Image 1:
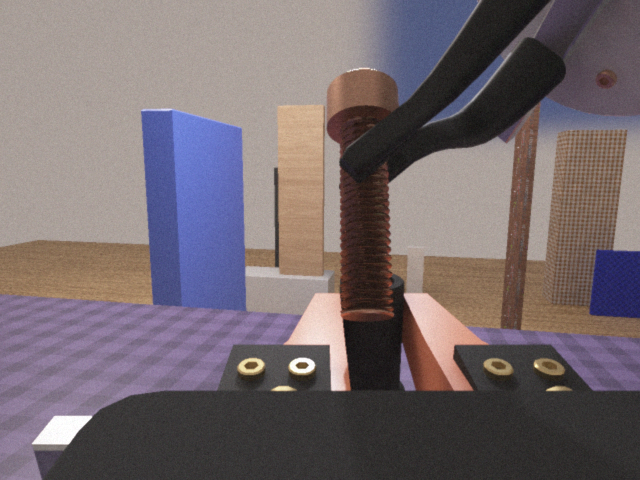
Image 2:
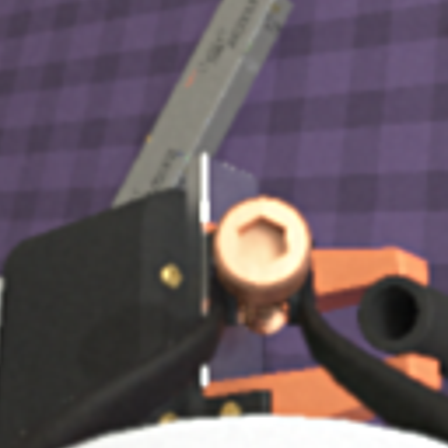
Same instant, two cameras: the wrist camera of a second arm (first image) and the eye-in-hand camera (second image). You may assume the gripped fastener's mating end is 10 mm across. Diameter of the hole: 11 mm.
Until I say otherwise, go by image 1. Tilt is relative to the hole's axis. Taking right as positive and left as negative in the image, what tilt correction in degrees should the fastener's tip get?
-3°
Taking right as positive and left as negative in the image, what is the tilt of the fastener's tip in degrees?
3°
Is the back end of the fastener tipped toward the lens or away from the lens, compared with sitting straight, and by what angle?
Away from the lens, 34°
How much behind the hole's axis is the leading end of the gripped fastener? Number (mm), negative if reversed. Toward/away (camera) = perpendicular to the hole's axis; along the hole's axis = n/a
-29
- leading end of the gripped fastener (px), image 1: (367, 317)
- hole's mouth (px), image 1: (372, 279)
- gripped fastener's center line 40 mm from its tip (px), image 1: (362, 128)
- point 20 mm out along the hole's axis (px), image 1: (374, 199)
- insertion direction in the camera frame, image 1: [0.00, 0.97, 0.25]
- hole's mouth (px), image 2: (392, 312)
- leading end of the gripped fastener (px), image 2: (262, 312)
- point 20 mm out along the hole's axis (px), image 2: (343, 292)
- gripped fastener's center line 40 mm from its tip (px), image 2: (262, 258)
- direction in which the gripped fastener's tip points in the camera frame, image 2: [0.00, 0.37, 0.93]
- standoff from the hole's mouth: 3 mm
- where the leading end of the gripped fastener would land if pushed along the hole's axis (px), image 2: (269, 314)
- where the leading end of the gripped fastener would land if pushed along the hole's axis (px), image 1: (366, 330)
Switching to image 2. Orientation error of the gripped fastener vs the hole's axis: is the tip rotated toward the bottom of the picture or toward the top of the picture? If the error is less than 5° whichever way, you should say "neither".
down
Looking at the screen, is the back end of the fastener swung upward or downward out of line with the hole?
upward
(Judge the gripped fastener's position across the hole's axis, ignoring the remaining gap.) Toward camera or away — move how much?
27 mm toward the camera.
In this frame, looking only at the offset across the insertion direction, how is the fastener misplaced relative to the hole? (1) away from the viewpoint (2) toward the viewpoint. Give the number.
1
